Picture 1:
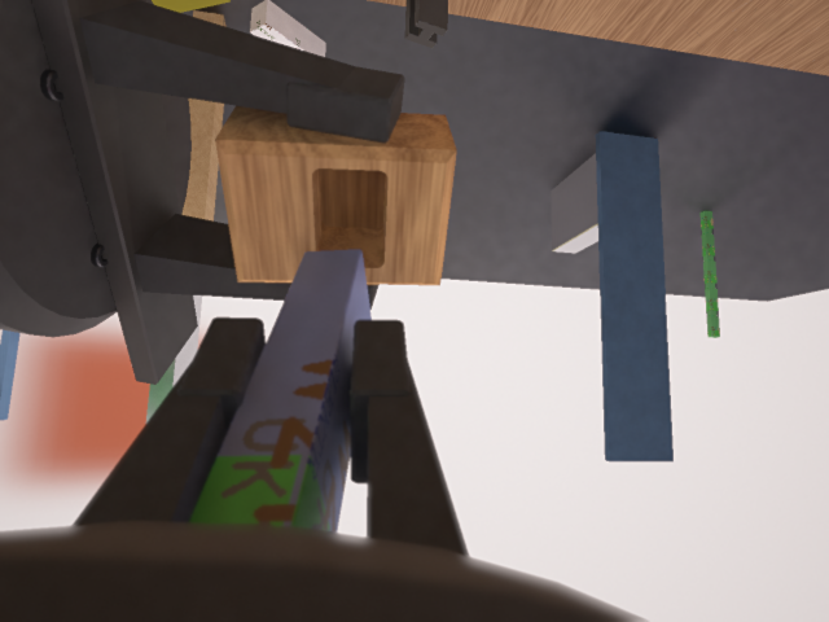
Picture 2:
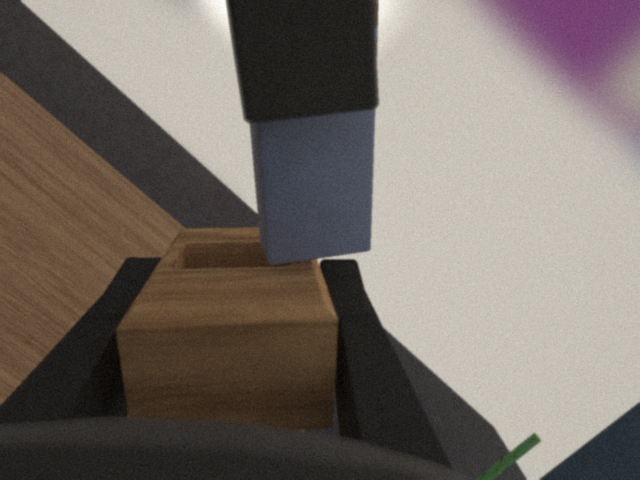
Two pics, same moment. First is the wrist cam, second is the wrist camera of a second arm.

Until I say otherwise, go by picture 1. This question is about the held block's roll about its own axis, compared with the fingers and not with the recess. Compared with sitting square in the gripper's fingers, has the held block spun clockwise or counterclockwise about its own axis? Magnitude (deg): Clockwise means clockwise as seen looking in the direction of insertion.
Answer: 8° counterclockwise
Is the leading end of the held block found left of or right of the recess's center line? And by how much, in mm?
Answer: 1 mm left
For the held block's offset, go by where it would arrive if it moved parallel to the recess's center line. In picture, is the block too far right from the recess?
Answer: No
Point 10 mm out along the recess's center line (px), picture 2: (232, 200)
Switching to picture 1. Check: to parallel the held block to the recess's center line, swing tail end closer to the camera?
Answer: No
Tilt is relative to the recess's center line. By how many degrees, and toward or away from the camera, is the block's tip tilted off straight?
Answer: 3 degrees, away from the camera.
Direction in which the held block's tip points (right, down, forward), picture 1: [0.04, -0.56, 0.82]
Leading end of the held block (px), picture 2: (313, 246)
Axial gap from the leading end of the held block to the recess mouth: 2 mm
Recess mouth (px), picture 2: (235, 254)
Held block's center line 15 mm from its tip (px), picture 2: (311, 164)
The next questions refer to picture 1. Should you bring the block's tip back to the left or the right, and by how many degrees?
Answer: The left, 6°
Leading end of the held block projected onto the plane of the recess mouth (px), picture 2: (313, 256)
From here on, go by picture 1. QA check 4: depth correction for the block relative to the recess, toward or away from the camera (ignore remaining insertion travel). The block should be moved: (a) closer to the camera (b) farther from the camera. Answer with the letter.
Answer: a
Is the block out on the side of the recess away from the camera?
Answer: Yes
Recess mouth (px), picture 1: (350, 221)
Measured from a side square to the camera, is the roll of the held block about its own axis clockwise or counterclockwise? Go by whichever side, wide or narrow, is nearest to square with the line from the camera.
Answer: Counterclockwise
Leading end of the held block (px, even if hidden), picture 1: (340, 290)
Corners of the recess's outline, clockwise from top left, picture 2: (184, 243), (288, 241), (293, 266), (169, 269)
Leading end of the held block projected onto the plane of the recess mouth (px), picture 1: (340, 284)
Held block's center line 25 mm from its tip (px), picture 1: (316, 373)
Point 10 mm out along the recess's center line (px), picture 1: (348, 250)
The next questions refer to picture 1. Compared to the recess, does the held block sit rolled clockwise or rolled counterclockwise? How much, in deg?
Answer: 8° counterclockwise
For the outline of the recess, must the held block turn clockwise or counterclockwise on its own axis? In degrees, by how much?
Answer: 8° clockwise
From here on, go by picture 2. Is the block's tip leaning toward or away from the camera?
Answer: It's leaning away from the camera.
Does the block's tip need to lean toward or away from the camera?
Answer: It needs to lean toward the camera.
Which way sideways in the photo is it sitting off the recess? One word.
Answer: right
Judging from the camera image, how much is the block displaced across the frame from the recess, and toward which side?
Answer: 14 mm toward the right
